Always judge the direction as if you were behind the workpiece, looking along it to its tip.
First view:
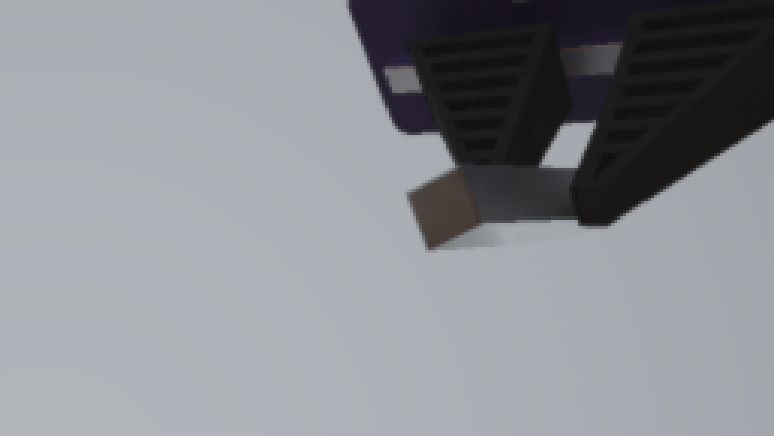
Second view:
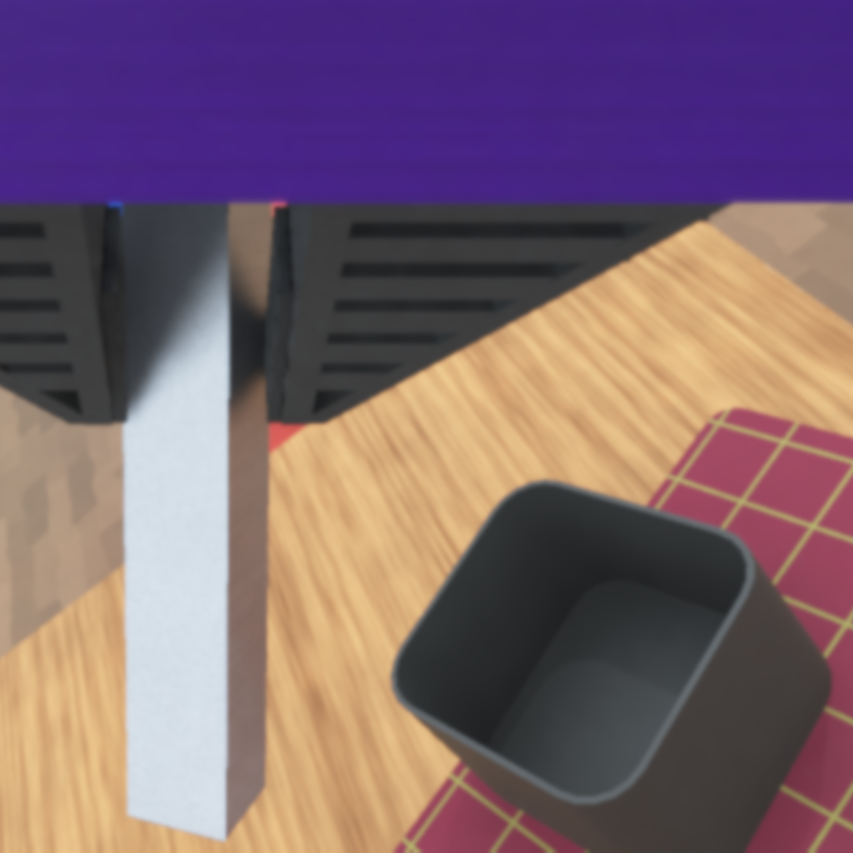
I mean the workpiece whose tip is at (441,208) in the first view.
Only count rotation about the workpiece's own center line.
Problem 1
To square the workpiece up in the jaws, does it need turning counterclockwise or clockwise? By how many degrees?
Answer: Counterclockwise, 25°
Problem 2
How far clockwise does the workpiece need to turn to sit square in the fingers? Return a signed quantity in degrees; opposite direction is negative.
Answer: -25
